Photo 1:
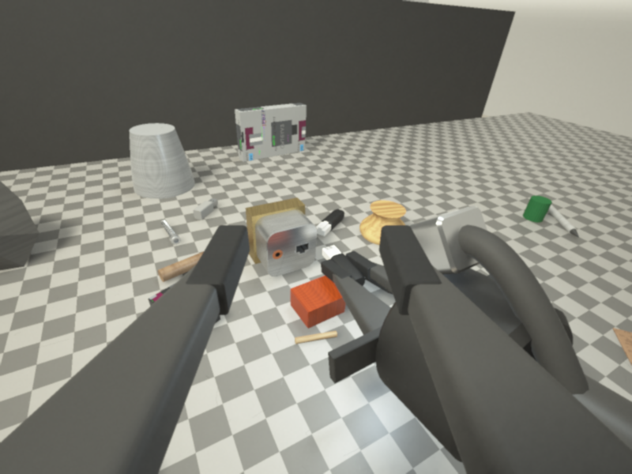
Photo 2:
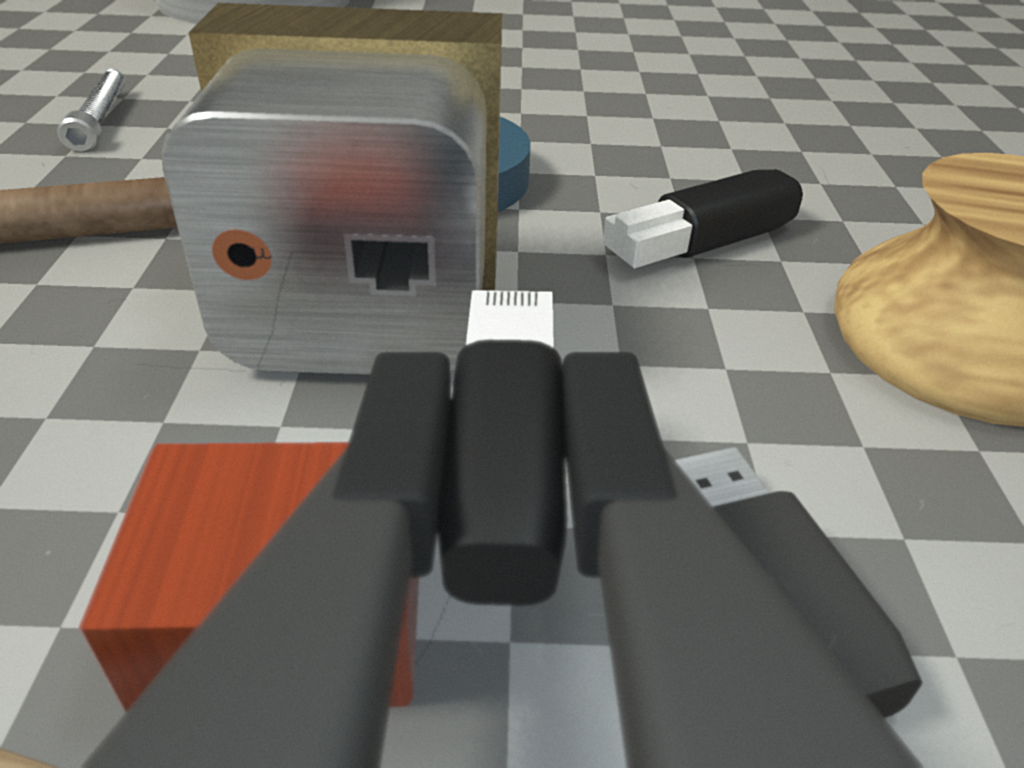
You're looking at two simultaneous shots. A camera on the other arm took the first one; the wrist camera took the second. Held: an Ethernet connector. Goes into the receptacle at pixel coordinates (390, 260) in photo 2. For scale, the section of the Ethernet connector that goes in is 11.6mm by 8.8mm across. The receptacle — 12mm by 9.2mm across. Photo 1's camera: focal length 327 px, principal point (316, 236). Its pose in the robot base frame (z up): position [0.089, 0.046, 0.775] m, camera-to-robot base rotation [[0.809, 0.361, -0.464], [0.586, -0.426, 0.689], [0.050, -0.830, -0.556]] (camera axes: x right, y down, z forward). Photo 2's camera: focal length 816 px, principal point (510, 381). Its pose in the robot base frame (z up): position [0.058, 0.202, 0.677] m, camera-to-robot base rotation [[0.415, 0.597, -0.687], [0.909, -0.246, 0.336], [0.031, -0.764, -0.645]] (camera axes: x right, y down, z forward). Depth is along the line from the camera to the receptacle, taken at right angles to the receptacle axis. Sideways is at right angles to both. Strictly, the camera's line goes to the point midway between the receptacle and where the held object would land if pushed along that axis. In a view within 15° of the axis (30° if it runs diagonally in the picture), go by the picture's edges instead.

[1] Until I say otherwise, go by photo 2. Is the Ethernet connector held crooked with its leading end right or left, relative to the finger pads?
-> right
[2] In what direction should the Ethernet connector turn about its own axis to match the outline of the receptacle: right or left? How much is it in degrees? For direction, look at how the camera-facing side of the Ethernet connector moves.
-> right, 2 deg
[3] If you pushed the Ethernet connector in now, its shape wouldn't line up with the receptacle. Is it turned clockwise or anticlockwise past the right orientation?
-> It's turned anticlockwise past it.
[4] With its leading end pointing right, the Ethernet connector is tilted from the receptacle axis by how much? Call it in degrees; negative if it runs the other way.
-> 1
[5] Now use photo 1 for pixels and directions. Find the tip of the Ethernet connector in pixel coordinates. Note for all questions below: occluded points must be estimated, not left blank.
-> (327, 249)
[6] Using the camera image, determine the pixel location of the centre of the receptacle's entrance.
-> (302, 247)
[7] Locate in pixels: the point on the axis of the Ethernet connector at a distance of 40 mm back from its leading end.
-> (352, 277)
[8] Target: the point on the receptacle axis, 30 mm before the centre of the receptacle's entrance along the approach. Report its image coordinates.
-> (319, 267)
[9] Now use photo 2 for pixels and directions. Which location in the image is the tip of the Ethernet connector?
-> (512, 309)
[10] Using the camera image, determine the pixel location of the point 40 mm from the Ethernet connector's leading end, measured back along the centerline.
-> (502, 515)
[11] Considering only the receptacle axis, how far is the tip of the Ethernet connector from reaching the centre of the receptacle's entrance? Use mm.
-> 11 mm
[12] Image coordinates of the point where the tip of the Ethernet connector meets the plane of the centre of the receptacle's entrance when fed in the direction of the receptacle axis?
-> (513, 268)
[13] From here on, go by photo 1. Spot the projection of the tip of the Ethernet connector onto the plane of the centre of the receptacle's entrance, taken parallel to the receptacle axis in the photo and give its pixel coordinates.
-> (321, 243)
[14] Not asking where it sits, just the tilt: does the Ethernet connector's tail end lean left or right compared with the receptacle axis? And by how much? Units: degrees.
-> left, 1 deg
